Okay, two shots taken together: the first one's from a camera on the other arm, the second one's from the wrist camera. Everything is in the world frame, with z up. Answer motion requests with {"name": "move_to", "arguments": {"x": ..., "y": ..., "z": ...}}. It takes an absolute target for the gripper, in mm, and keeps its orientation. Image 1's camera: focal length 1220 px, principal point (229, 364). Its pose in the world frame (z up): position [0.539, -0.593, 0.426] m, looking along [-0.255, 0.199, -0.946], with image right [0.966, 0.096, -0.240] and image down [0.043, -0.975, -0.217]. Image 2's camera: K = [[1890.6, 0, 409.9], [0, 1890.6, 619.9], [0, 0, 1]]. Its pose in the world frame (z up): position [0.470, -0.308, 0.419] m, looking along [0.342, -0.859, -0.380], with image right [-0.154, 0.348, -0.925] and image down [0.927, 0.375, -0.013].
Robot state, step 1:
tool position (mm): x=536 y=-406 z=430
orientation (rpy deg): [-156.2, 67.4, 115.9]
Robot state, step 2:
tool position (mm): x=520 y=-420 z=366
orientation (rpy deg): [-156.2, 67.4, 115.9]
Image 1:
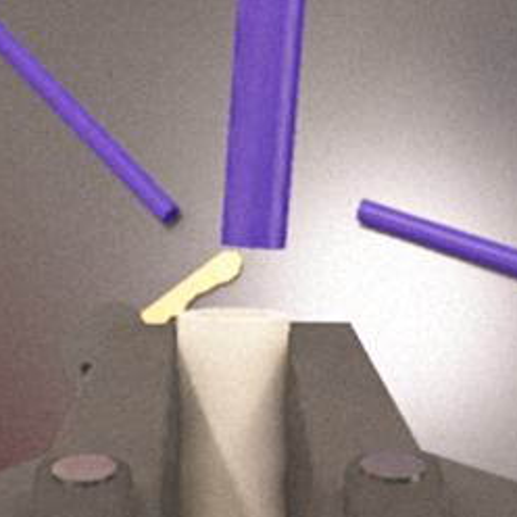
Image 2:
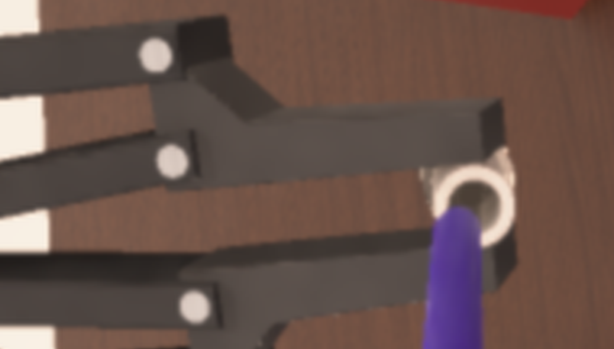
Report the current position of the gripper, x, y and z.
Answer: x=520 y=-420 z=366
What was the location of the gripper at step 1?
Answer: x=536 y=-406 z=430
